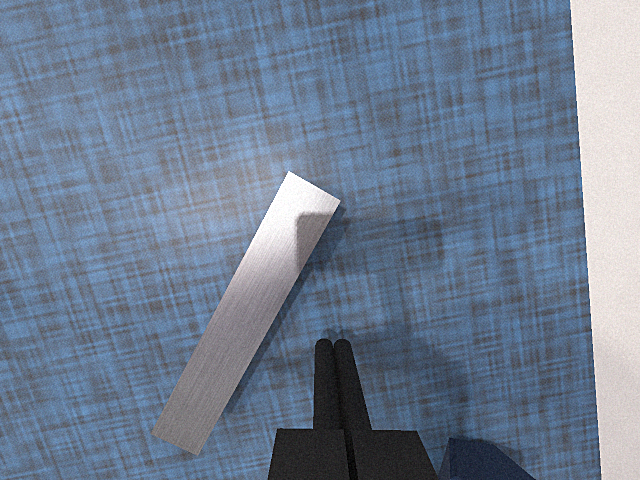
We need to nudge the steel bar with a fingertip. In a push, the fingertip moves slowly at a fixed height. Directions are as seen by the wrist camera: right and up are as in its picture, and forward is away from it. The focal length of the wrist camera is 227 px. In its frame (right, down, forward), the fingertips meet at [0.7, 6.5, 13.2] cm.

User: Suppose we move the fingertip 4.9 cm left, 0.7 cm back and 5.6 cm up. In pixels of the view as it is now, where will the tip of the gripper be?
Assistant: [243, 257]

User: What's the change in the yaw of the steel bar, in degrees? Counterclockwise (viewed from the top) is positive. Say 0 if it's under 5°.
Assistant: 27

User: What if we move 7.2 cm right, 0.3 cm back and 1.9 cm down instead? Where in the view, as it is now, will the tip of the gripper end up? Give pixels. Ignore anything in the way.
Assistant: [460, 389]
